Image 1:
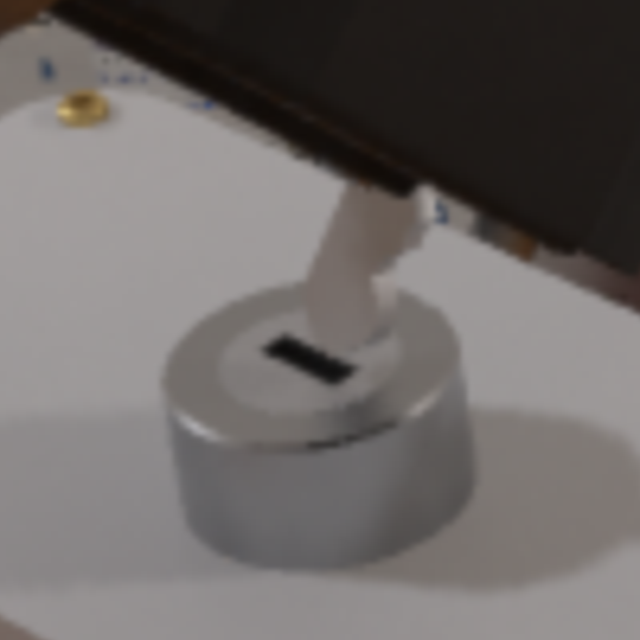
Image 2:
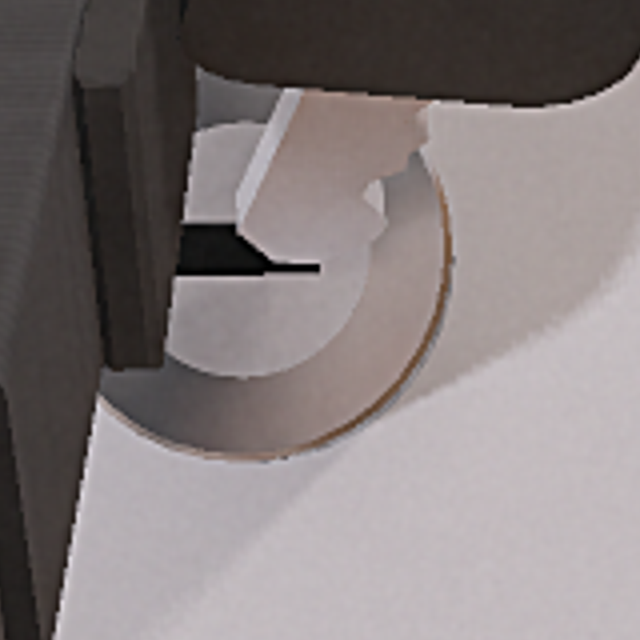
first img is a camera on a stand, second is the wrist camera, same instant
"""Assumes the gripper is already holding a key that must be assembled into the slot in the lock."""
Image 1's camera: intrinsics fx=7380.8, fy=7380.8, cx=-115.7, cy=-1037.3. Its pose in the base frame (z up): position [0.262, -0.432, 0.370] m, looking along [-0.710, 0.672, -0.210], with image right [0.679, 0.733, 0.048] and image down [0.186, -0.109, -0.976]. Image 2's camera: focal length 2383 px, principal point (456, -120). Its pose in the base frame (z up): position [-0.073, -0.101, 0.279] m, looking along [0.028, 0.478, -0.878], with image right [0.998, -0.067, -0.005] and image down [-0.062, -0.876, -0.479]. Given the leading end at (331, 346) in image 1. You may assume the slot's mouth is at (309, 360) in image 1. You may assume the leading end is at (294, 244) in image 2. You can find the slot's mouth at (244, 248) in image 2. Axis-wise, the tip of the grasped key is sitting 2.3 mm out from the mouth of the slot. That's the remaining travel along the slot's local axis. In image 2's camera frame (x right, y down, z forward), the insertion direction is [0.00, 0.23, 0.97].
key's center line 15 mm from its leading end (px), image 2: (368, 99)
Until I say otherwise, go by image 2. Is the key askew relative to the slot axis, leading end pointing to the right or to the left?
left
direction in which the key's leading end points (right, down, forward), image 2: [-0.29, 0.57, 0.77]
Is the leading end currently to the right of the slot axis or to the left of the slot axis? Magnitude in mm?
2.8 mm right
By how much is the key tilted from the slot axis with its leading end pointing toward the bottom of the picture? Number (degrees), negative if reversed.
22
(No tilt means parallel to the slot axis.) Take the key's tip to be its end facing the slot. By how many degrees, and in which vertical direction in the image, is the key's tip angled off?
22° down
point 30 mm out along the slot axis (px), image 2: (180, 189)
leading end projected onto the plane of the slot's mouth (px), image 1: (335, 373)
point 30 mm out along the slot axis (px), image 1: (253, 6)
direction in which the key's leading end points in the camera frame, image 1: [-0.33, 0.88, 0.33]
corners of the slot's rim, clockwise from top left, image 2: (168, 222), (320, 219), (320, 273), (167, 277)
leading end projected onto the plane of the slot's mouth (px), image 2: (297, 248)
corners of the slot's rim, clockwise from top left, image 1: (257, 351), (285, 333), (361, 370), (333, 388)
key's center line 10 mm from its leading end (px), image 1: (380, 233)
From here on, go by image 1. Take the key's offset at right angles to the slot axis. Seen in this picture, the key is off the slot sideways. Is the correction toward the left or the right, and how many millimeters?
Toward the left, 1.7 mm
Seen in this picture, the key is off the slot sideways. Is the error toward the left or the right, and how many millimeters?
Toward the right, 1.7 mm
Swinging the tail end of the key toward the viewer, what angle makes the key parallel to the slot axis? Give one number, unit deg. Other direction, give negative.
0
